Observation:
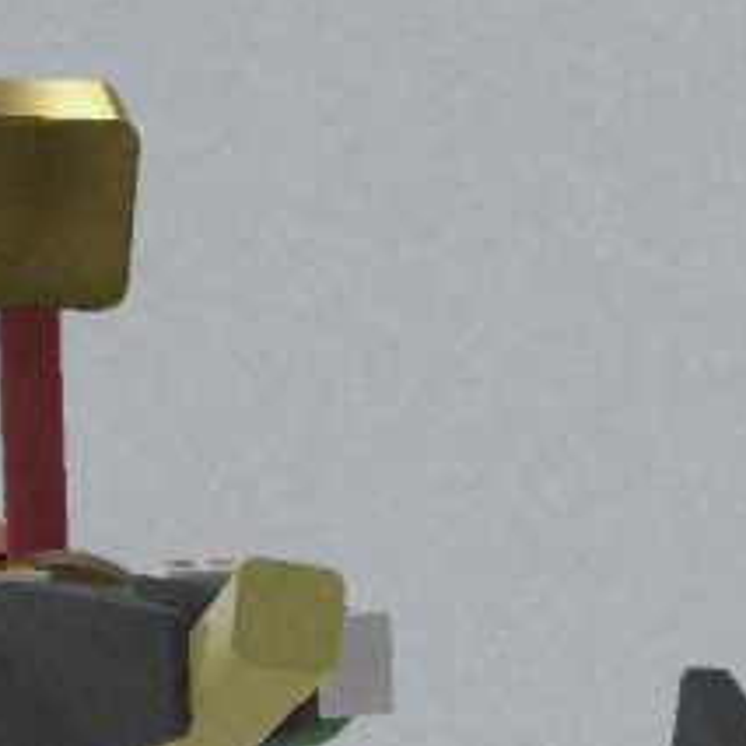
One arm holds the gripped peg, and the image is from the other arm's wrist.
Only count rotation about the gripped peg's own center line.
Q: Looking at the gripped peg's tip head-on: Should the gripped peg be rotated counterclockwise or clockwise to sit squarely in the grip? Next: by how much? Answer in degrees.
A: 11° counterclockwise
